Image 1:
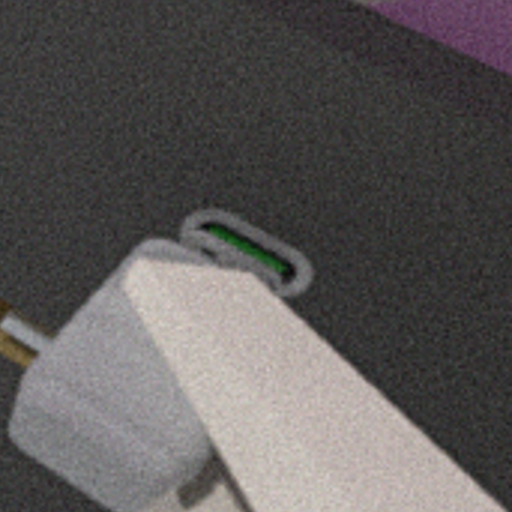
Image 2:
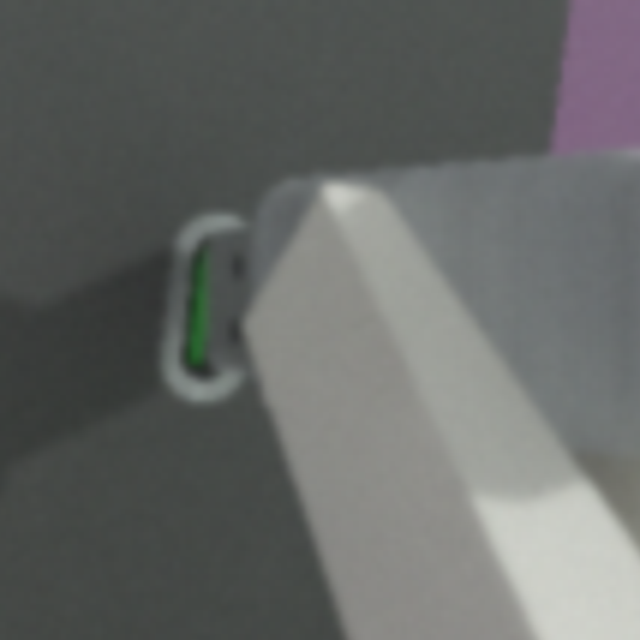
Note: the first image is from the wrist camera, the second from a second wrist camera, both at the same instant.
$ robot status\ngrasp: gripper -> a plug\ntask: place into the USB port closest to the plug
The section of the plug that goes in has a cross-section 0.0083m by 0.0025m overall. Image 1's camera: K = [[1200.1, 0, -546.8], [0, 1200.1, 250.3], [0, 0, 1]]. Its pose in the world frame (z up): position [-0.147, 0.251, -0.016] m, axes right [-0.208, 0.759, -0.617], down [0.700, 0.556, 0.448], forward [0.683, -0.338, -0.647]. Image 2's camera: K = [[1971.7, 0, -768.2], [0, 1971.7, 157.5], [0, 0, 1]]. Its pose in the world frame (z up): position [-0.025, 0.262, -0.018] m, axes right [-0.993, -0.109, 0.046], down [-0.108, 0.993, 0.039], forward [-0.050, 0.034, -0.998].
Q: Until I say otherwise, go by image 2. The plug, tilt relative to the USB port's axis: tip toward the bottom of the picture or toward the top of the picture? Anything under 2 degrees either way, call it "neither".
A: Down
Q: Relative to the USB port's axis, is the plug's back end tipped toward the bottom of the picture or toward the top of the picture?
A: Up
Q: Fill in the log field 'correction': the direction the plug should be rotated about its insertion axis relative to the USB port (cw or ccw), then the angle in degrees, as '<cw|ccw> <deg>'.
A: cw 4
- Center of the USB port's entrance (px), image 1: (244, 253)
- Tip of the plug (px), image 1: (231, 259)
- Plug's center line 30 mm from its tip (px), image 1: (111, 416)
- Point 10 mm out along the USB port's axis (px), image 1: (222, 306)
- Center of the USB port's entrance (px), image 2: (210, 307)
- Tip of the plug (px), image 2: (225, 299)
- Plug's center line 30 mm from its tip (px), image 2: (625, 302)
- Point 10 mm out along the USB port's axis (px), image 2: (311, 329)
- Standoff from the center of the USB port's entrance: 1.8 mm
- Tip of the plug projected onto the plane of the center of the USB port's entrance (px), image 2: (208, 296)
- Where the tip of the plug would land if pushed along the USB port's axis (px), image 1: (235, 250)
